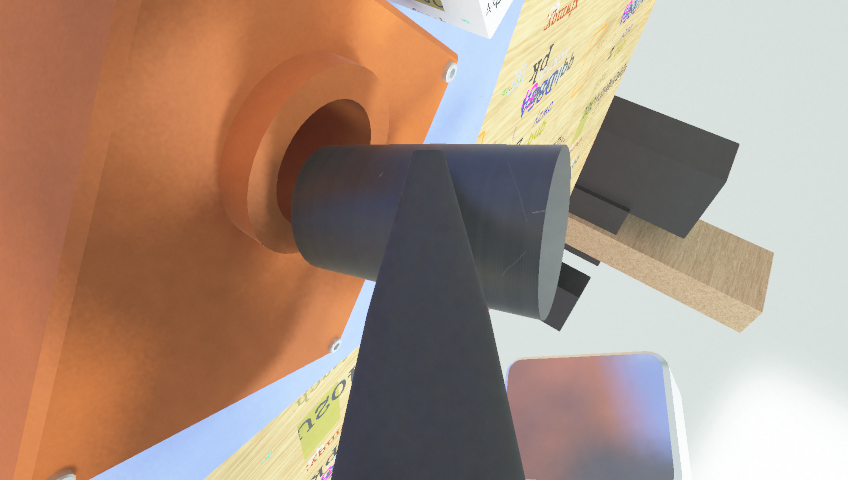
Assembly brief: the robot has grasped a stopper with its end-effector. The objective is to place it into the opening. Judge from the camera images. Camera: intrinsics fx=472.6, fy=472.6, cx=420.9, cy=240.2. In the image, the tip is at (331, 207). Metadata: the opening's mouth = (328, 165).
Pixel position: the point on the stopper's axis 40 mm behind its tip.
(544, 232)
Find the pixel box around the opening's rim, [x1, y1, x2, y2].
[276, 99, 370, 225]
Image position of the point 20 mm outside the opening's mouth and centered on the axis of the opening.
(413, 212)
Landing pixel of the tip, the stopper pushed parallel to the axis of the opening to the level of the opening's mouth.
(314, 197)
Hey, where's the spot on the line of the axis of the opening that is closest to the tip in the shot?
(345, 175)
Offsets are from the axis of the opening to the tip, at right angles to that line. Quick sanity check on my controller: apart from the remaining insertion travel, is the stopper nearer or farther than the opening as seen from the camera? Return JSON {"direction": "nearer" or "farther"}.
{"direction": "farther"}
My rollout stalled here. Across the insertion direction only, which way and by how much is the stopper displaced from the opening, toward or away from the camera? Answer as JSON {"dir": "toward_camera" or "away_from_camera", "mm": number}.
{"dir": "away_from_camera", "mm": 1}
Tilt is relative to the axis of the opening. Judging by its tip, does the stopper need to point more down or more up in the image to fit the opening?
up
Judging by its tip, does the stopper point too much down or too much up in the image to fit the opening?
down
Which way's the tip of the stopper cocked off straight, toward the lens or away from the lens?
Away
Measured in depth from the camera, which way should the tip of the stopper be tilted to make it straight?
Toward the camera
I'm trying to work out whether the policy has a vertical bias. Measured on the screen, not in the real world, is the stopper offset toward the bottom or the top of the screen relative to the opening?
Bottom
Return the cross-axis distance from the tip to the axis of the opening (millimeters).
7 mm
